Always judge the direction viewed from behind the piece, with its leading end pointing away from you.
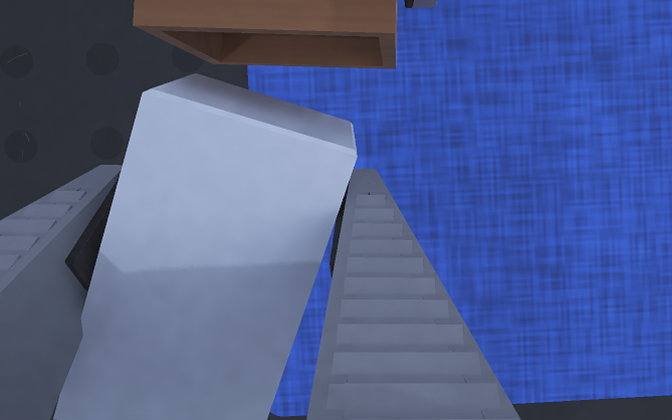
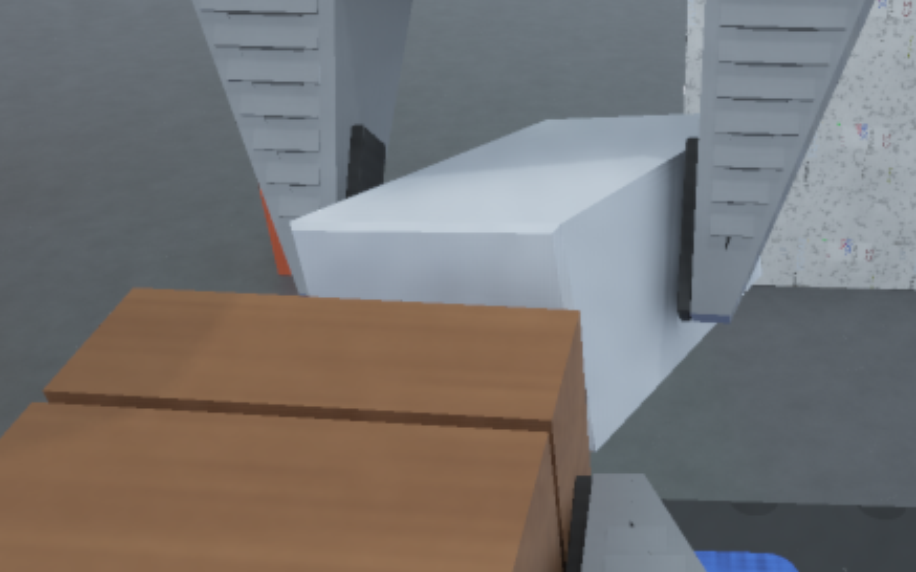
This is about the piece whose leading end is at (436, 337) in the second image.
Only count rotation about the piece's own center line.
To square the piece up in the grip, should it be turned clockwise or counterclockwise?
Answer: counterclockwise
